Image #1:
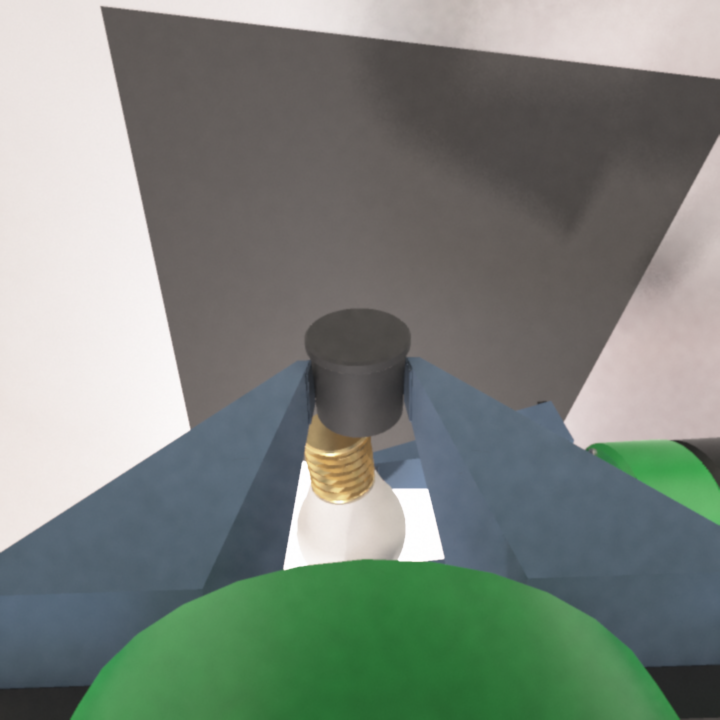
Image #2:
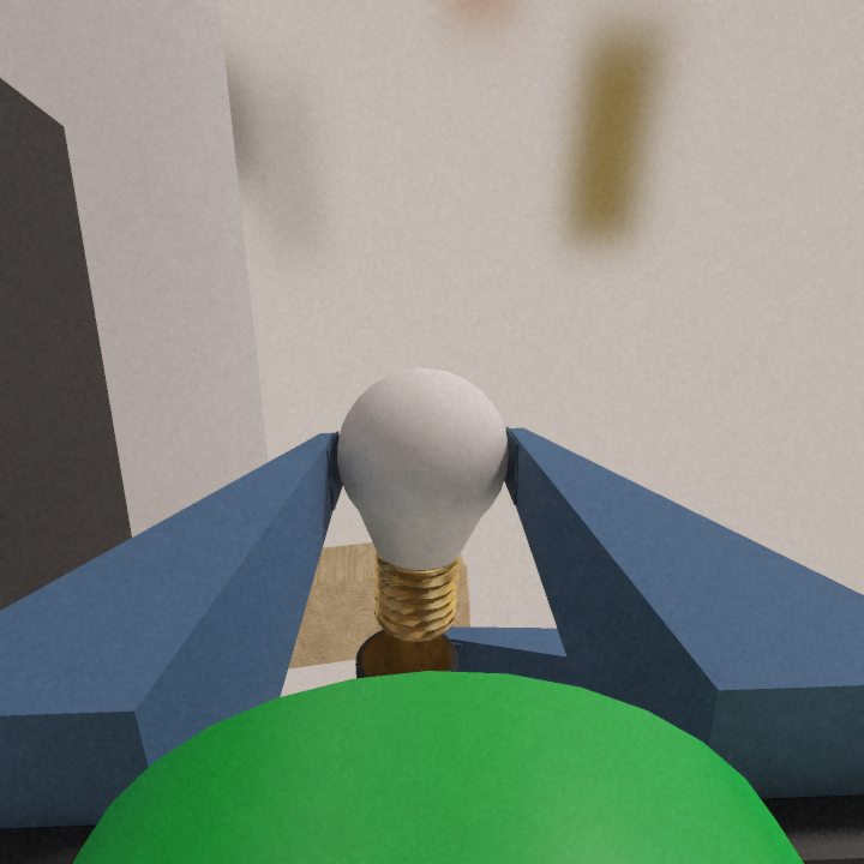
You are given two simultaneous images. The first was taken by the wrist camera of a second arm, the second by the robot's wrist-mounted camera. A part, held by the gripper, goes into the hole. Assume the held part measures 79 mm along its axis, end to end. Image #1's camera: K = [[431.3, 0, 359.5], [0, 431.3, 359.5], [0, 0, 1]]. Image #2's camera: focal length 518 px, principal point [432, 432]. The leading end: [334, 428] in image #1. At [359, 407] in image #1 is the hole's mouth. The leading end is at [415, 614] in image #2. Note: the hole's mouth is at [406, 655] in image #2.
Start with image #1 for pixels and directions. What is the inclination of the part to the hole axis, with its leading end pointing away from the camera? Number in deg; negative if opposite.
4

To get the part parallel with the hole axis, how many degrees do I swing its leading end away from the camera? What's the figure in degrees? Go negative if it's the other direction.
-4

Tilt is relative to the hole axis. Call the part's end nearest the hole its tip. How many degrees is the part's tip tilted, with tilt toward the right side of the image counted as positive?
-4°

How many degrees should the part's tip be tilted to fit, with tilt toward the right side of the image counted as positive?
4°

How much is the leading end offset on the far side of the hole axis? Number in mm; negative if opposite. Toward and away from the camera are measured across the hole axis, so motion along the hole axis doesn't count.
-2.2

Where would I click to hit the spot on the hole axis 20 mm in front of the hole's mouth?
[361, 446]

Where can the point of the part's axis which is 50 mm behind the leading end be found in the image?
[350, 518]

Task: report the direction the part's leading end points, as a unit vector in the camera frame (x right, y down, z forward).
[-0.10, -0.85, -0.52]

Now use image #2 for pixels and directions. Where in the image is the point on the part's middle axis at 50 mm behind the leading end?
[422, 471]

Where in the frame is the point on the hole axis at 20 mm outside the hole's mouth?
[405, 598]

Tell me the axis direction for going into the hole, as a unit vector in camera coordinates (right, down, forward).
[0.02, 0.96, 0.28]

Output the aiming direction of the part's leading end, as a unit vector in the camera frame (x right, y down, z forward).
[-0.05, 0.94, 0.35]

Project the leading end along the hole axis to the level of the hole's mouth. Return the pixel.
[415, 635]

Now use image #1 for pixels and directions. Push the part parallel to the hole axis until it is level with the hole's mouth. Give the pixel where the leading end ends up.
[333, 412]

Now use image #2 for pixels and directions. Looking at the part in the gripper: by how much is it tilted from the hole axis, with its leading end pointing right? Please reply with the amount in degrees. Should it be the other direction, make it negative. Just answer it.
-4

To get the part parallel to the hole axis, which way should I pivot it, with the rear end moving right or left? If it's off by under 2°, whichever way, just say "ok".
Left
